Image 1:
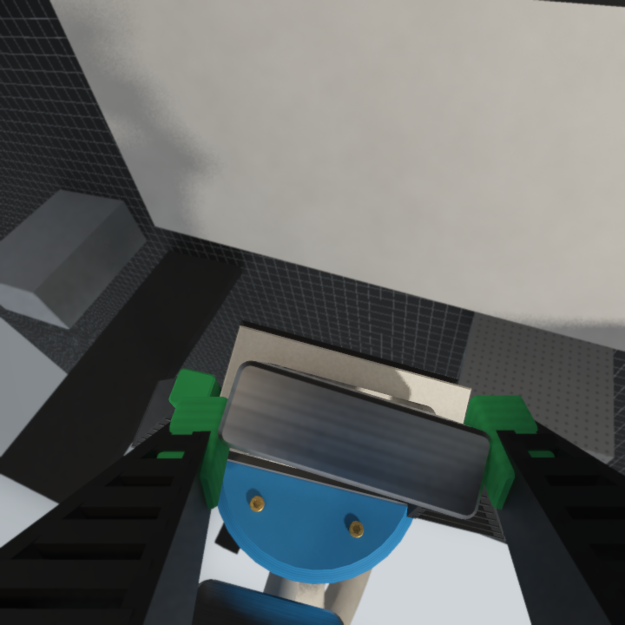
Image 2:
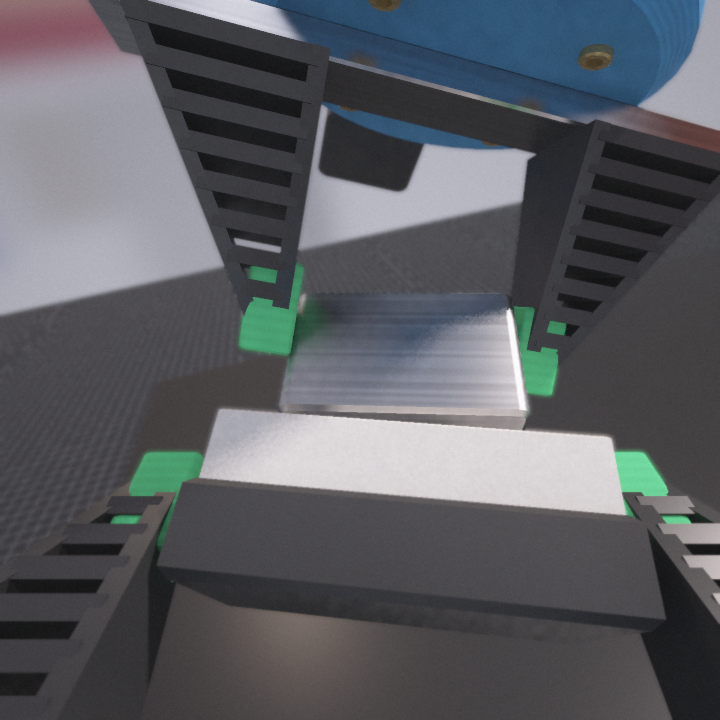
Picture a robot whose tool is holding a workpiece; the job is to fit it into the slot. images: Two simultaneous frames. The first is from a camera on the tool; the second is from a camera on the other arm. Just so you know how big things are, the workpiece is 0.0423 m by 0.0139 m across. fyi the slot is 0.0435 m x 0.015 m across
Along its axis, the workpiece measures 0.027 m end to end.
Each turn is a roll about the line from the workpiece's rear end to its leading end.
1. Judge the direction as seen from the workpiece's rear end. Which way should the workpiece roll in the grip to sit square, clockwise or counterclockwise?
counterclockwise
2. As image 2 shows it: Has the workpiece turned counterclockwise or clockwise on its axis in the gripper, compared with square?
counterclockwise
